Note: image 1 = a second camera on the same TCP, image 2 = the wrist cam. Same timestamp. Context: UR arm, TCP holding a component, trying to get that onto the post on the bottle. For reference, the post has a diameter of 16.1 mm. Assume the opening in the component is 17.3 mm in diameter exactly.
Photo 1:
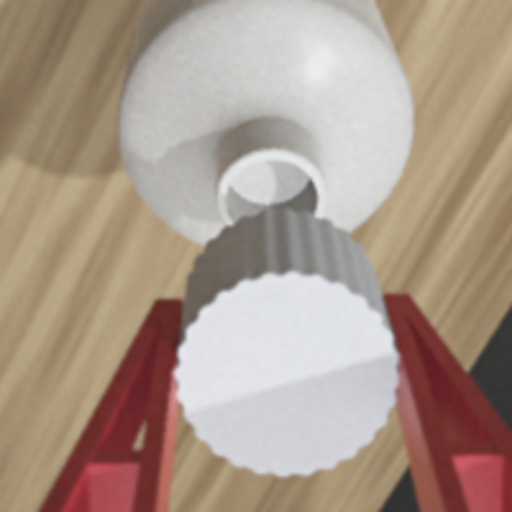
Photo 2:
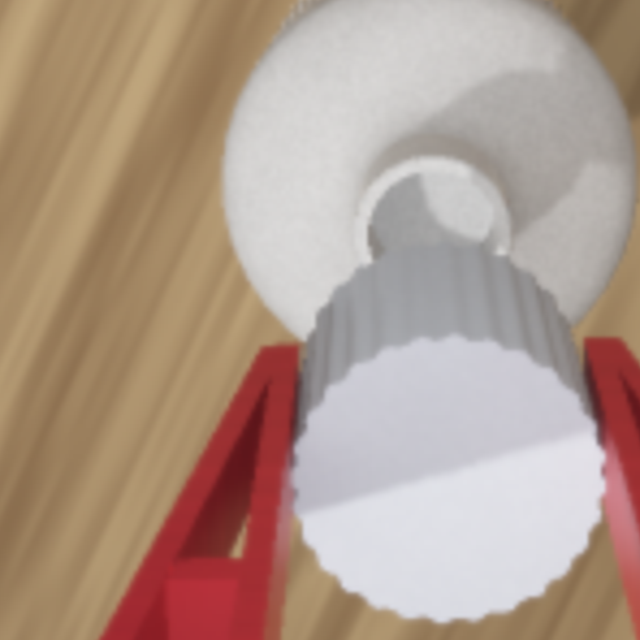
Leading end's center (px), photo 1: (281, 300)
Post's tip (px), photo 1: (272, 200)
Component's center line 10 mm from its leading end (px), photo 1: (285, 347)
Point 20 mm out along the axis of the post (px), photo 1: (279, 287)
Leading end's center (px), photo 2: (440, 370)
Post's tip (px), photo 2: (433, 235)
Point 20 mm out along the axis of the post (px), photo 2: (437, 302)
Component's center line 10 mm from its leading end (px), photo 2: (445, 439)
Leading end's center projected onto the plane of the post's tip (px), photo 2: (434, 267)
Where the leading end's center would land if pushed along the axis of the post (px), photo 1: (271, 180)
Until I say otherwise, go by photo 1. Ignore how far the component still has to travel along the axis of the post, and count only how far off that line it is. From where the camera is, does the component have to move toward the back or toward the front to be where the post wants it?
back
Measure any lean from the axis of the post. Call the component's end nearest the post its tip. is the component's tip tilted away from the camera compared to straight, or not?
yes
